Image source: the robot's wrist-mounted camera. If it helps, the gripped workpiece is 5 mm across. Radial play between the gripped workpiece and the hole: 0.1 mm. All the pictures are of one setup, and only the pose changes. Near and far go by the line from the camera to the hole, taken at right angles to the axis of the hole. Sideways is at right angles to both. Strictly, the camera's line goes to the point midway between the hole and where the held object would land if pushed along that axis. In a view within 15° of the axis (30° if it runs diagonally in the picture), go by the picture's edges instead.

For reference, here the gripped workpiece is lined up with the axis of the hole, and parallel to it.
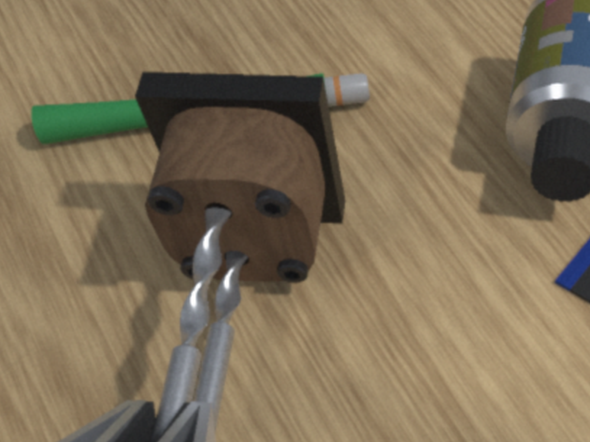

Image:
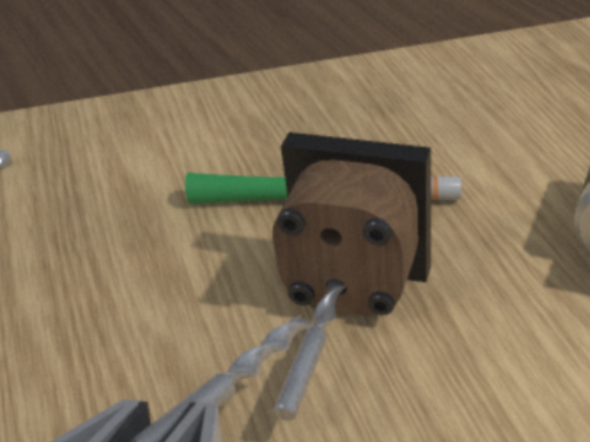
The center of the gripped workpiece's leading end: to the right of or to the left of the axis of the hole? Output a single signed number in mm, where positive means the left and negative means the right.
-2
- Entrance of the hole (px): [331, 237]

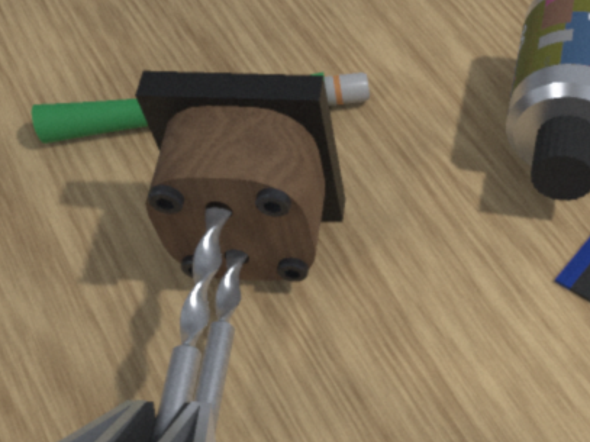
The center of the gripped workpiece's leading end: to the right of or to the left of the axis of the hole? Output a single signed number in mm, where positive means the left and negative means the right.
0
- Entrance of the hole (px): [218, 210]

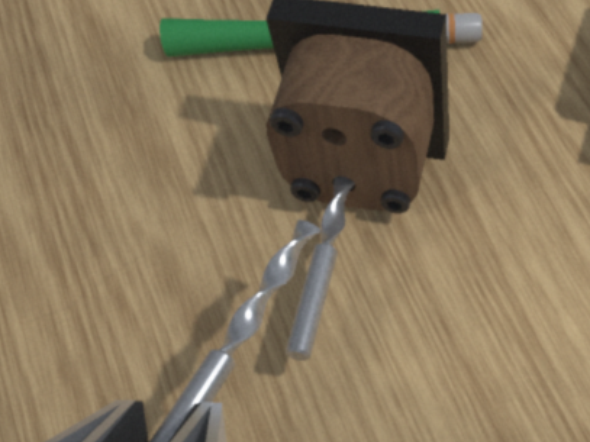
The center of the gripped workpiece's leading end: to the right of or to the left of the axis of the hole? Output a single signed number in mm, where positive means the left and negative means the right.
0
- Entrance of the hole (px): [334, 137]

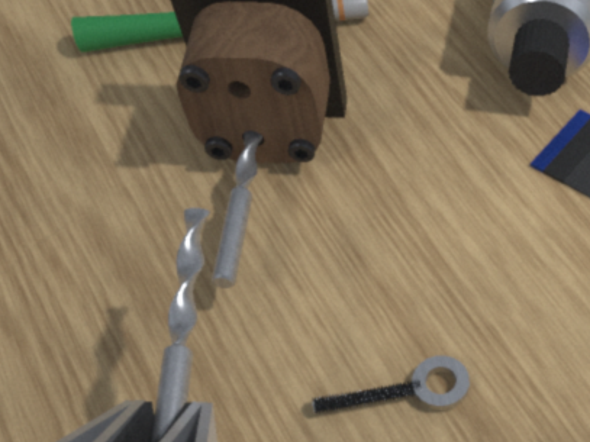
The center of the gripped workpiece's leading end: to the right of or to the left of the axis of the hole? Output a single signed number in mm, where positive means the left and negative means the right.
3
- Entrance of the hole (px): [239, 90]

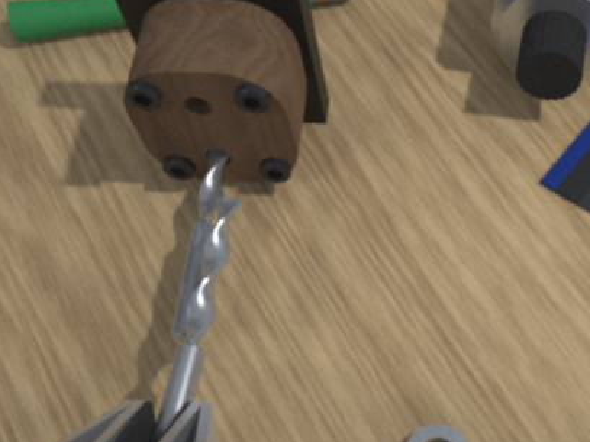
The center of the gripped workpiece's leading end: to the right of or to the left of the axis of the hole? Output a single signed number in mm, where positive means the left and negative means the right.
-9
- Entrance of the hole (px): [197, 106]
